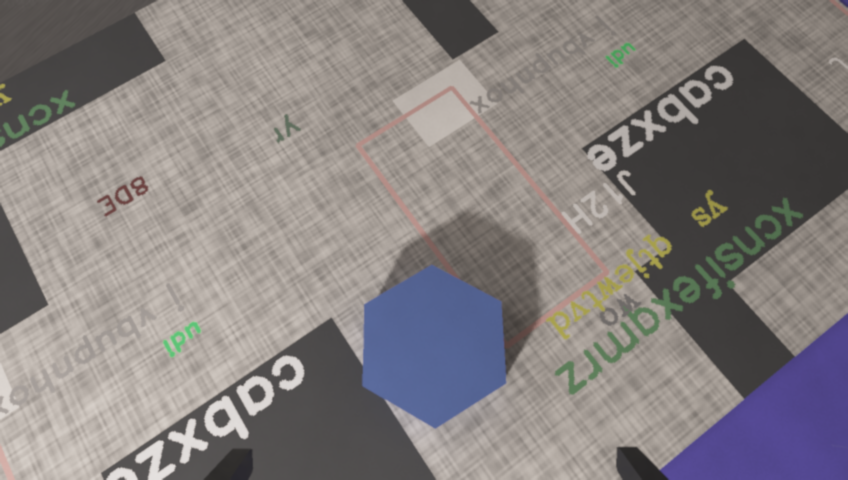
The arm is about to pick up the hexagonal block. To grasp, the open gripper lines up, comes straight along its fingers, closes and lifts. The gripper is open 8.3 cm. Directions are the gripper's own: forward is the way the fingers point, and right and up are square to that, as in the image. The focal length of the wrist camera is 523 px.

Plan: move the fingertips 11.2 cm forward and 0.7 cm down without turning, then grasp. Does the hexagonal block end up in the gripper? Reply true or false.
true

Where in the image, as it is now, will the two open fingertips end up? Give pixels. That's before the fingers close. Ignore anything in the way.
(338, 339) and (525, 337)
